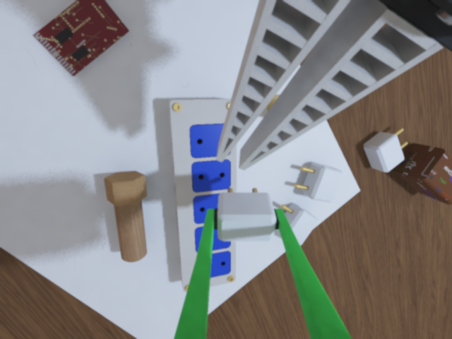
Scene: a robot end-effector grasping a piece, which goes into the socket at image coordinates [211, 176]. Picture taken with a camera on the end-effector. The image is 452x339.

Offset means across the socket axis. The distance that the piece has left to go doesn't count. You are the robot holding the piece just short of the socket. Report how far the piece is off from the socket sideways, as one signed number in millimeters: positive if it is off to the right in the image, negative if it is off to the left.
+17.3 mm
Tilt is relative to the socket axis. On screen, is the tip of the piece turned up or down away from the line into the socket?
up
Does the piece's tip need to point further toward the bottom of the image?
Yes
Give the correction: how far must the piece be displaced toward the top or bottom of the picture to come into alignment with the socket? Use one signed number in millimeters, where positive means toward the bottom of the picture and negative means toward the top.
-2.4 mm
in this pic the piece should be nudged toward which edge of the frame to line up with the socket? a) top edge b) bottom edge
a
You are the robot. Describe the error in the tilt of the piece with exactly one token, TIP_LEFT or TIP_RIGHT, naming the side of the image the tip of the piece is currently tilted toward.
TIP_RIGHT
